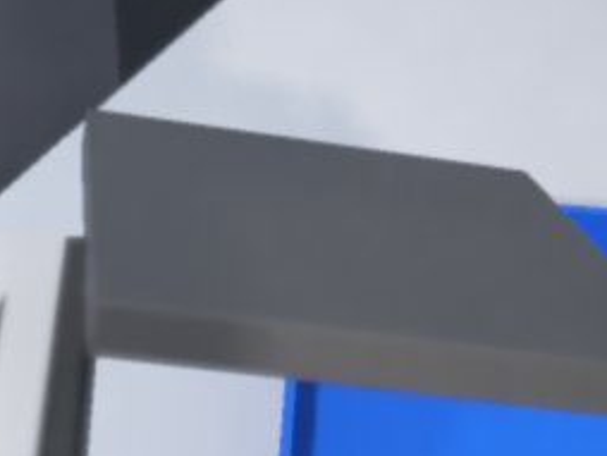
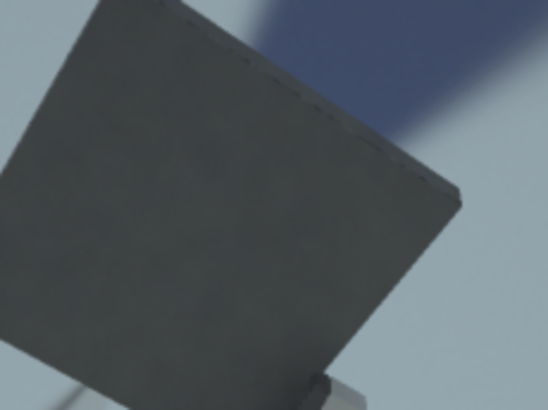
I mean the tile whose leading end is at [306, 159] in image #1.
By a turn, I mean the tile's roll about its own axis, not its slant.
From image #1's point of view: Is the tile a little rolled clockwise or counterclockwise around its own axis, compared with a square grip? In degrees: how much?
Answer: Clockwise, 10°
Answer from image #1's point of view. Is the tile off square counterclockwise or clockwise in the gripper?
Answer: Clockwise
